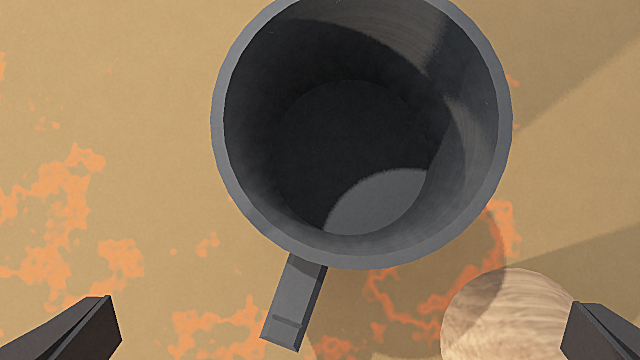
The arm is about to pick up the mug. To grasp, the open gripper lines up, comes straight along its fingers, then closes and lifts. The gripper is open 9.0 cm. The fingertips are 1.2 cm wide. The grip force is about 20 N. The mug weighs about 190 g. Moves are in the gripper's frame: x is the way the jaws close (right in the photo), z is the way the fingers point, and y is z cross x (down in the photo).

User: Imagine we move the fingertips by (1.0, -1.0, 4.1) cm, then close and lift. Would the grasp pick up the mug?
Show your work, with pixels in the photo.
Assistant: Open fingertips: (218, 194) and (525, 195)
Their height above the table: 6.2 cm
Way in: clear.
The fingers overlap it by 1.9 cm from their tips.
Width at the pads: 7.0 cm
Once gripped, the pads press on it about 20° from head-on.
Weight: about 190 g
Center of mass: (346, 160)
The pads can hold that.
Answer: Yes.
